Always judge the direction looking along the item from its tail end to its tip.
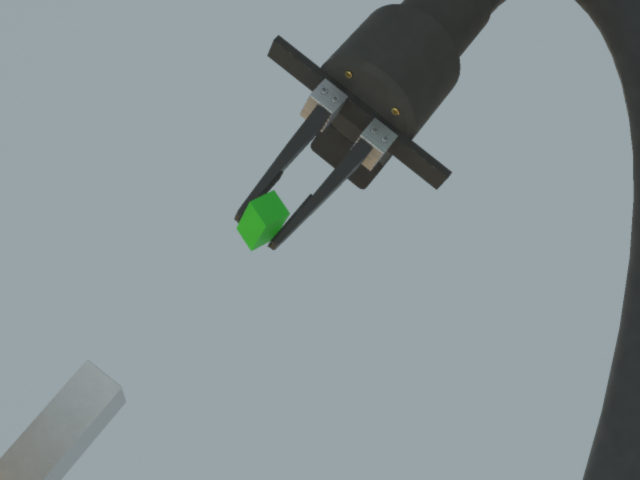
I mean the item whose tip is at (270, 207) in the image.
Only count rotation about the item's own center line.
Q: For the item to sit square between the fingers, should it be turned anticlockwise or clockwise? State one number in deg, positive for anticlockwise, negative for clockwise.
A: -20
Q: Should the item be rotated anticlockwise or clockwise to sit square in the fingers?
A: clockwise
